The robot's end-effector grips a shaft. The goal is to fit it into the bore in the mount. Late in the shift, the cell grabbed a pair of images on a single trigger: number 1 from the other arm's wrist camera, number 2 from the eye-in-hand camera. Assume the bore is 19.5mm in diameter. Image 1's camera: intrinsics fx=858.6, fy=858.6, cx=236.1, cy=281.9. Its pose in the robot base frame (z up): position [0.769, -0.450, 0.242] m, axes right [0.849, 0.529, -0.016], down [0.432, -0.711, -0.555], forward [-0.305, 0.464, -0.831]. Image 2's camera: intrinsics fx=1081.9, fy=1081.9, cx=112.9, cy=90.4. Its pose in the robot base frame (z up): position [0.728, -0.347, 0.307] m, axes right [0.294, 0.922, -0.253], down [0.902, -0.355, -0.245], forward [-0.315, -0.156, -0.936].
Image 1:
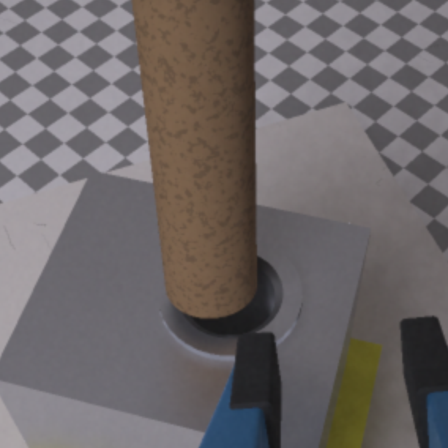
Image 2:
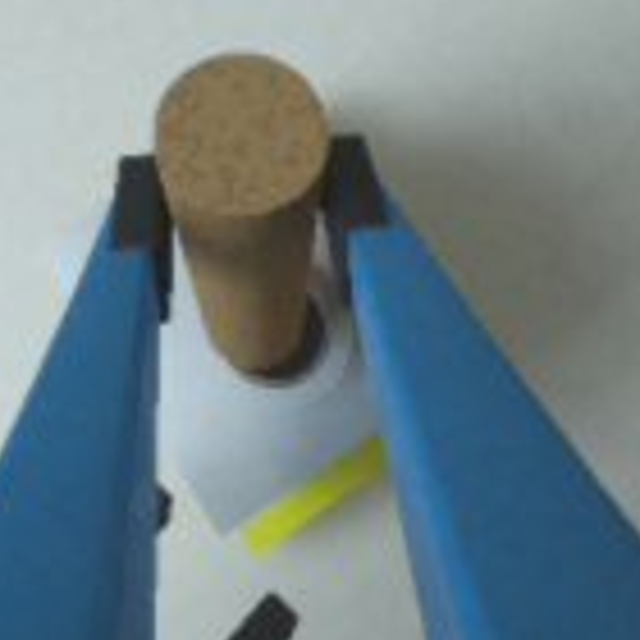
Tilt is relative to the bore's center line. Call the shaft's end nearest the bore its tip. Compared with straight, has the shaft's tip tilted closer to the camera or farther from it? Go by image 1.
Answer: Closer to the camera.
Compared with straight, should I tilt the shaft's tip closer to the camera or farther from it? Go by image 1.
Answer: Farther from the camera.
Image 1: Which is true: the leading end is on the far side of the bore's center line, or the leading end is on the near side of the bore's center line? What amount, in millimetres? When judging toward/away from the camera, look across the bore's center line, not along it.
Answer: 0.6 mm to the near side
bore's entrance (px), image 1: (230, 292)
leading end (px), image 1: (211, 284)
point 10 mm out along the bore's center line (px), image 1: (229, 265)
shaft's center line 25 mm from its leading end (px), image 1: (205, 191)
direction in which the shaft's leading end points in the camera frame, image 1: [0.02, 0.71, 0.71]
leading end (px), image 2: (253, 318)
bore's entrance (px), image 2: (274, 329)
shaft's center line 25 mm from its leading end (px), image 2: (250, 289)
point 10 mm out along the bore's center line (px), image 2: (267, 327)
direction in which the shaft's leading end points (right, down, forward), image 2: [0.13, 0.39, 0.91]
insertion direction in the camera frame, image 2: [0.25, 0.24, 0.94]
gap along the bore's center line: 4.4 mm
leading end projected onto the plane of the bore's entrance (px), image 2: (256, 319)
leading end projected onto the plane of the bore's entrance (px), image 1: (212, 295)
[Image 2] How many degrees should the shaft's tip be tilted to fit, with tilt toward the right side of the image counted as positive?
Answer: 7°
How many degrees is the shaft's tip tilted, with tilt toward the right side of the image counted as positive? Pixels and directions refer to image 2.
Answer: -7°
